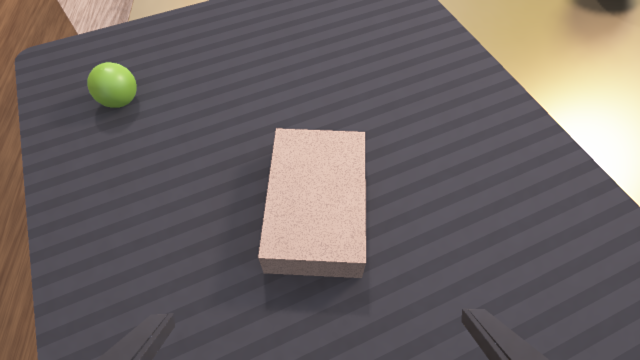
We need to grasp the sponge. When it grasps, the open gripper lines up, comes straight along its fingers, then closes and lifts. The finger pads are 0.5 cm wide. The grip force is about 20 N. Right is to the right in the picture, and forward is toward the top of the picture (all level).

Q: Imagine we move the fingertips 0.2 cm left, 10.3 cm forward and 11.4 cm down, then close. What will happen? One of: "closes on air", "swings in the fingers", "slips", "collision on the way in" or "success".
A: success

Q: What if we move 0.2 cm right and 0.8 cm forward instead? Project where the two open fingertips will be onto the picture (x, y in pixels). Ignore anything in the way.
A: (185, 293) and (462, 289)

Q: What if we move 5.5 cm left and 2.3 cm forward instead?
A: (22, 248) and (284, 244)

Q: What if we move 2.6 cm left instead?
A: (90, 319) and (377, 314)

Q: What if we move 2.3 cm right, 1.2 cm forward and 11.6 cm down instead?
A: (281, 346) and (437, 343)

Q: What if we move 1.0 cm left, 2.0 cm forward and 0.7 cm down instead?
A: (163, 265) and (417, 261)

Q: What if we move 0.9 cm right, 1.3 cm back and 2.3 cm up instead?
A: (173, 351) and (535, 345)
